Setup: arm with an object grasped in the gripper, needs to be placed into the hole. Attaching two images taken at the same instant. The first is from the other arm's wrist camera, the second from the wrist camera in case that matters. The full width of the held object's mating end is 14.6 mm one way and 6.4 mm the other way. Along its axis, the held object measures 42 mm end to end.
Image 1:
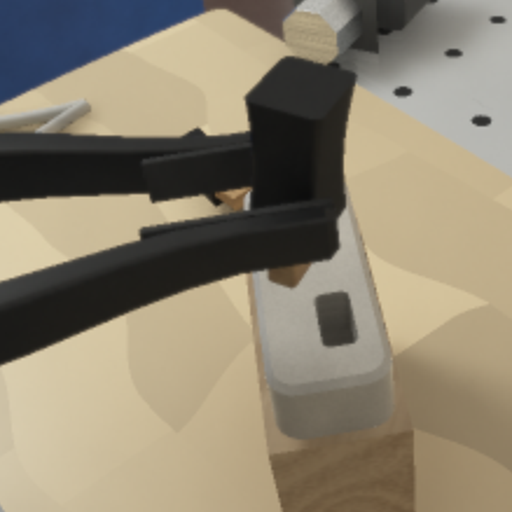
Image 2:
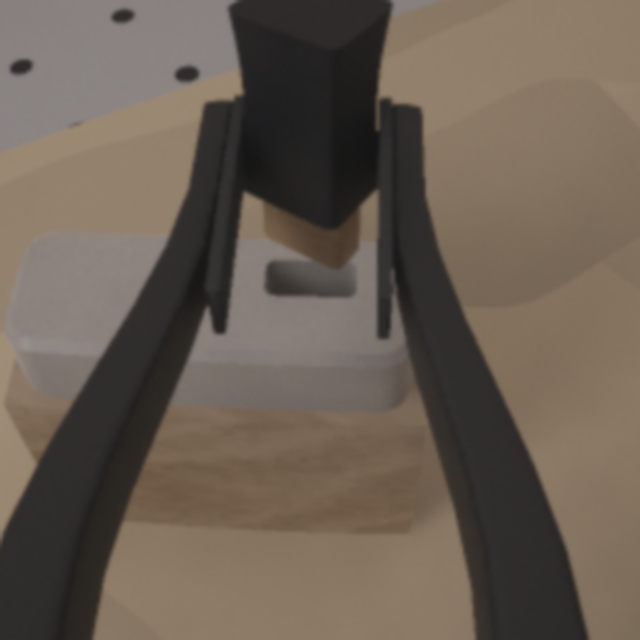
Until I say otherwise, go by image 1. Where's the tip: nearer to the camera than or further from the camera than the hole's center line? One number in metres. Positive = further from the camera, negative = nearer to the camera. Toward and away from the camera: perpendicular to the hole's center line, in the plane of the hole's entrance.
-0.001
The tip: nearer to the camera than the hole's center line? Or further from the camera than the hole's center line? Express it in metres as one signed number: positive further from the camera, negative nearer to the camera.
-0.001
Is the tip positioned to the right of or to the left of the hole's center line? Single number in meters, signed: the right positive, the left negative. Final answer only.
-0.007
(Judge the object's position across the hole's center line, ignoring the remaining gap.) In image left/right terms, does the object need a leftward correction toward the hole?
No
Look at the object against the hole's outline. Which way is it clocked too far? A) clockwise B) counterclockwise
A
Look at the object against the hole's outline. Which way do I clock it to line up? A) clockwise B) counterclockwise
B
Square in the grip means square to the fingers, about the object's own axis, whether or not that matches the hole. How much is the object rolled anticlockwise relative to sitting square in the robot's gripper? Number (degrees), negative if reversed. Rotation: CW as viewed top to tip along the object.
-32
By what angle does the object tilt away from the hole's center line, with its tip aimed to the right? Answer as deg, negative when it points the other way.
-8
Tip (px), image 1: (295, 263)
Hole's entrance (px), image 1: (335, 318)
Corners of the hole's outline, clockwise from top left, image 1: (313, 295), (347, 290), (360, 342), (323, 348)
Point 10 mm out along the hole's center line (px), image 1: (332, 285)
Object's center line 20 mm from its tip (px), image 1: (298, 184)
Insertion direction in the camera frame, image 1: [0.06, 0.74, 0.67]
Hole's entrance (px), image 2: (311, 278)
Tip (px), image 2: (311, 242)
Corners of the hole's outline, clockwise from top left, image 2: (266, 259), (358, 261), (357, 298), (262, 295)
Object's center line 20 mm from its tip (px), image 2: (310, 139)
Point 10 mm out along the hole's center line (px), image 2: (309, 242)
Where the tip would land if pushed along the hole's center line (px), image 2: (313, 311)
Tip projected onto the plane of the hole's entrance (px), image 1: (304, 326)
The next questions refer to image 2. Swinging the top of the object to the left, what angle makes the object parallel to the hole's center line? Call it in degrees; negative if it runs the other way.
1
